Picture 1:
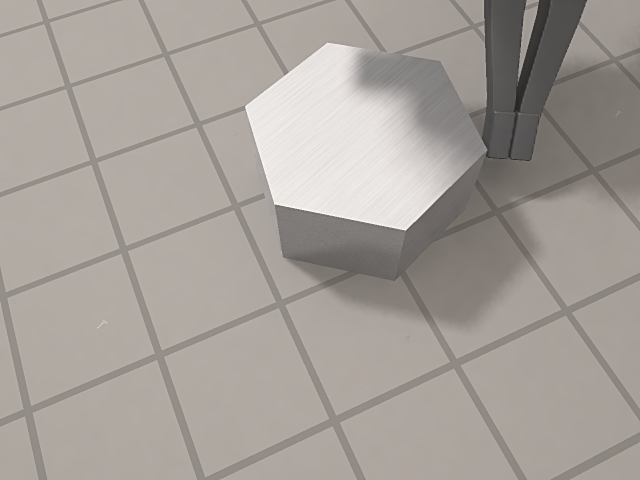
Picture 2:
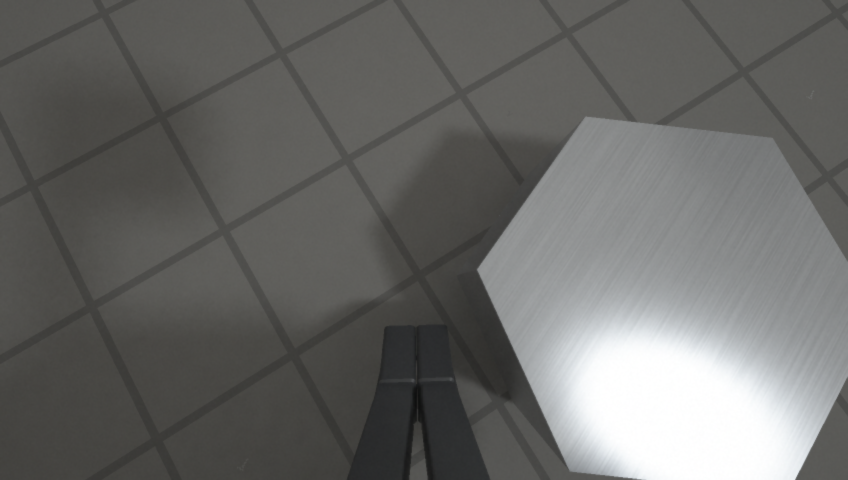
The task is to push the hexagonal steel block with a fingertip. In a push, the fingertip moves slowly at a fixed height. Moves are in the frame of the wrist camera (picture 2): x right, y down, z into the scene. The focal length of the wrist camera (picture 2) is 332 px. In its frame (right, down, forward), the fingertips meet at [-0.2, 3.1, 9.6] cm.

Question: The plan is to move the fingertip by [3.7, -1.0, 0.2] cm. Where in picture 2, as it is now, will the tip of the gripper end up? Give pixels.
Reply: [540, 308]

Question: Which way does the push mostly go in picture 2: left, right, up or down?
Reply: right

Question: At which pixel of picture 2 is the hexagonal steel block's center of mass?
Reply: [623, 290]

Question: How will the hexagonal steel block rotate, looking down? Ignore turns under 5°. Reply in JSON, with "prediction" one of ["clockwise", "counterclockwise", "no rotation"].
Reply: {"prediction": "no rotation"}

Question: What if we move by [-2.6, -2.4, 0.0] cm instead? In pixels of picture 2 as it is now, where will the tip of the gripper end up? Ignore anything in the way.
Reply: [327, 262]
